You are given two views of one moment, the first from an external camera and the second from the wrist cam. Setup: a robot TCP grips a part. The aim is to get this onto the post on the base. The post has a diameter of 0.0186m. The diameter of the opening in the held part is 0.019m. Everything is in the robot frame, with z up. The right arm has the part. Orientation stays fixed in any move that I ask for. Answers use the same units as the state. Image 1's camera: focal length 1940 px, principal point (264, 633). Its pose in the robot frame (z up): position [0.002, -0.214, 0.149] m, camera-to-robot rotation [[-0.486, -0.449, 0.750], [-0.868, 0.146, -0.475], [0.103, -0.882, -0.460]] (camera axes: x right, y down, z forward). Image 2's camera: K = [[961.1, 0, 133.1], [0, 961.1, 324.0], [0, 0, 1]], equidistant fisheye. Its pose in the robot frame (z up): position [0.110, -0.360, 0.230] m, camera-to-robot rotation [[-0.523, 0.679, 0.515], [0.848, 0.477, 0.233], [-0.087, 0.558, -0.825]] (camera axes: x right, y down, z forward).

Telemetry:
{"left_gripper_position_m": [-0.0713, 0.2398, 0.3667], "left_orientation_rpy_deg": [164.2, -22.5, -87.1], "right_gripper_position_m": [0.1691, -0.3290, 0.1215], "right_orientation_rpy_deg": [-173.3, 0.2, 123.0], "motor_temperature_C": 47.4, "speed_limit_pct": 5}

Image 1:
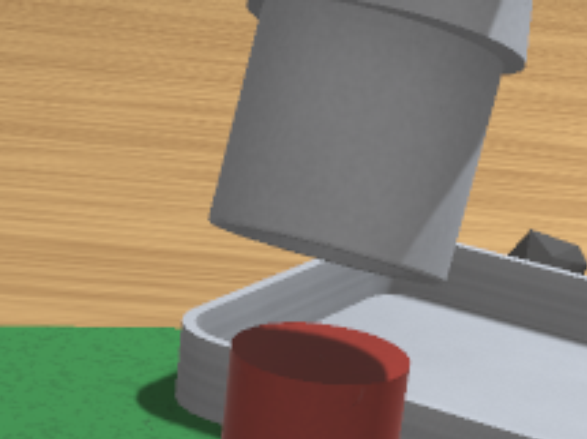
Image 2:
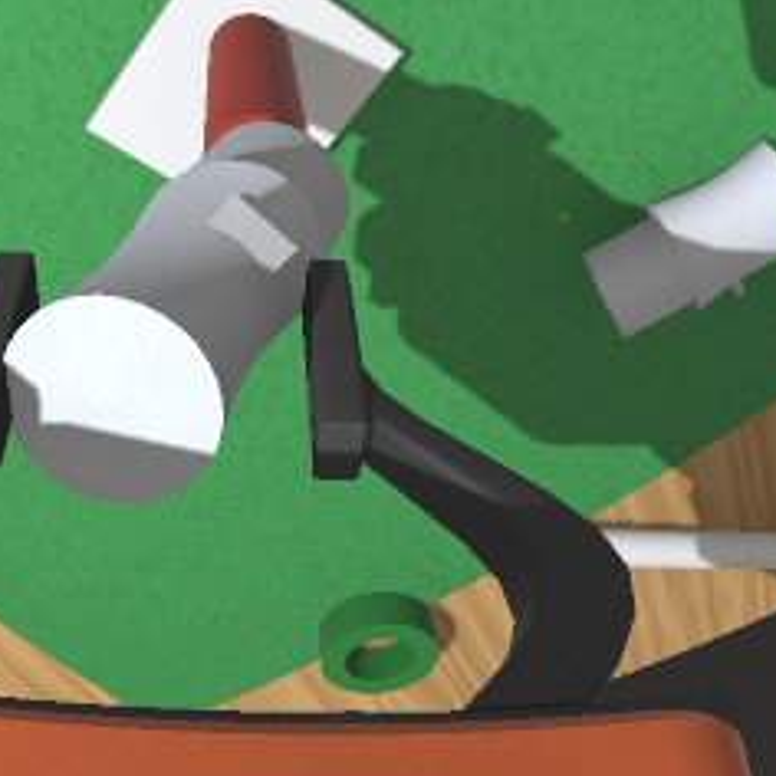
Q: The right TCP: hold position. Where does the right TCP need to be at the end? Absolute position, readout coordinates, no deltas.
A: [0.1691, -0.3290, 0.1215]

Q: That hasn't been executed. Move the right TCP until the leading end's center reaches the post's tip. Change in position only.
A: [0.0016, -0.0018, -0.0110]

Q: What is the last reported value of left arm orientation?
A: [164.2, -22.5, -87.1]
